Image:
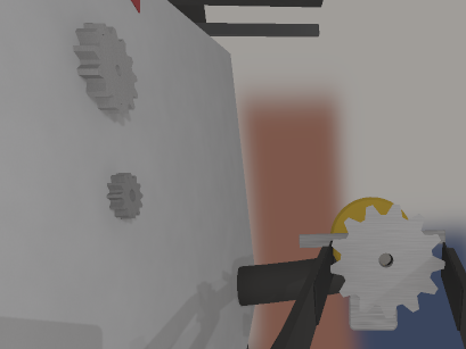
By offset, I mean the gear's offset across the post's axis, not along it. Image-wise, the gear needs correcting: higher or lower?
Lower
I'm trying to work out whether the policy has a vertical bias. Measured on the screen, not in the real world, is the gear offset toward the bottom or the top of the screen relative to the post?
Top
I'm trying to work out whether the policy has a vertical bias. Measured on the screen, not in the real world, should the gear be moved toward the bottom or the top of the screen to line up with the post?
Bottom
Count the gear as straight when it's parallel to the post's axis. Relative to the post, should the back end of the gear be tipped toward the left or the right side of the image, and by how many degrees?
Toward the right side, 5 degrees
